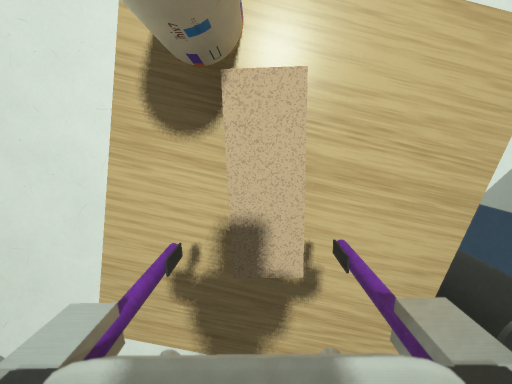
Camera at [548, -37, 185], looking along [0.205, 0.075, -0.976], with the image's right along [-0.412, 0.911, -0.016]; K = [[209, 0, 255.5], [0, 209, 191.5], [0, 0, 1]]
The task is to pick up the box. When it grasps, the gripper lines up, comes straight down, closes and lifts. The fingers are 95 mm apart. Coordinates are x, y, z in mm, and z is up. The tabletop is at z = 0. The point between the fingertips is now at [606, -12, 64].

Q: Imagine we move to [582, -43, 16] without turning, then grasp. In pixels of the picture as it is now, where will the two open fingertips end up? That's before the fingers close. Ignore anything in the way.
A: [177, 181] and [292, 178]

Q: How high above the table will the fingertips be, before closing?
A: 16 mm

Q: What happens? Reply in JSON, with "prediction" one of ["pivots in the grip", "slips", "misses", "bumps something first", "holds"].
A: {"prediction": "bumps something first"}
